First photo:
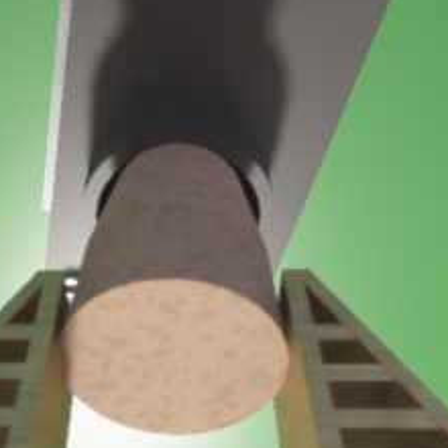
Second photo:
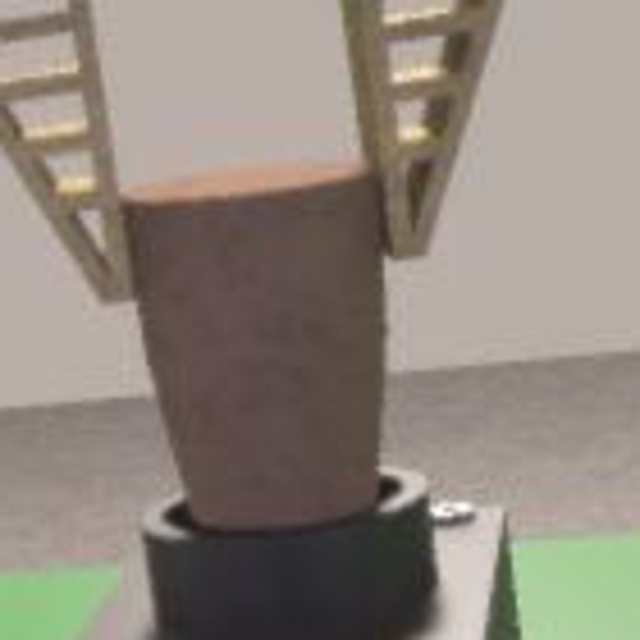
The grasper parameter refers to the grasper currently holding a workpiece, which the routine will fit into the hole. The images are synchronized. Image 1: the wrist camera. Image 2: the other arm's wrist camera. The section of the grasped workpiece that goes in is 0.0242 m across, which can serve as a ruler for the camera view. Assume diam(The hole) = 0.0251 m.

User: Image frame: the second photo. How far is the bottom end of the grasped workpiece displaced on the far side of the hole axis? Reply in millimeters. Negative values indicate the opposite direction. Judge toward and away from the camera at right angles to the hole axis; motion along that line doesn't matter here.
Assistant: -3.8
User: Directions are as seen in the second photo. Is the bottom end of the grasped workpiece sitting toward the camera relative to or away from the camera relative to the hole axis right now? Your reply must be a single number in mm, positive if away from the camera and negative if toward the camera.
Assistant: -3.8
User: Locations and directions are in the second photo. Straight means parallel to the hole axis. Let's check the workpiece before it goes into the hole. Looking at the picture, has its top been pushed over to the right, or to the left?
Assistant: Right
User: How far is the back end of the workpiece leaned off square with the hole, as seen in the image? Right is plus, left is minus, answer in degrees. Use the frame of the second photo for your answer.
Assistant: 2°
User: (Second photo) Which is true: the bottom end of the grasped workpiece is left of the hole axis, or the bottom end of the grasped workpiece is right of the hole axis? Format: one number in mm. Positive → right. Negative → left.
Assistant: 0.1
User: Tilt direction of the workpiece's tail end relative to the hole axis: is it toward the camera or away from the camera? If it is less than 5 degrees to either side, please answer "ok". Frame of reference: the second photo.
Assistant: ok
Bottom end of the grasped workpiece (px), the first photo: [178, 200]
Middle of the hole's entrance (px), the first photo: [177, 220]
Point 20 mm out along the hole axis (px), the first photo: [178, 310]
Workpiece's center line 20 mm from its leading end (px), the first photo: [174, 289]
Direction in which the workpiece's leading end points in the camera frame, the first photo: [0.06, -0.68, 0.73]
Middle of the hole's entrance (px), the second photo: [282, 500]
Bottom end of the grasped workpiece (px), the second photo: [284, 504]
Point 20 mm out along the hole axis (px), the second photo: [254, 309]
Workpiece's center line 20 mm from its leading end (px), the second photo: [262, 309]
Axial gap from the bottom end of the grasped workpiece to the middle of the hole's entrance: 0.4 mm
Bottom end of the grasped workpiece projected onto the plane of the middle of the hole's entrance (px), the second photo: [284, 508]
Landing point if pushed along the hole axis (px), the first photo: [178, 199]
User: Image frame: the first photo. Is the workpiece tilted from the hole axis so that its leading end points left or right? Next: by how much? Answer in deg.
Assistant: Right, 2 degrees
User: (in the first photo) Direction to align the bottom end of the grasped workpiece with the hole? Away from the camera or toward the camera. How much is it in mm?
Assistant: Away, 3.8 mm
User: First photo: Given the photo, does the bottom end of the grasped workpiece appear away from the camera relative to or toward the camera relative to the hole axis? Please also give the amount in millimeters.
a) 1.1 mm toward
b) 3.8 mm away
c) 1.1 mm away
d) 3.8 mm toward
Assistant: d
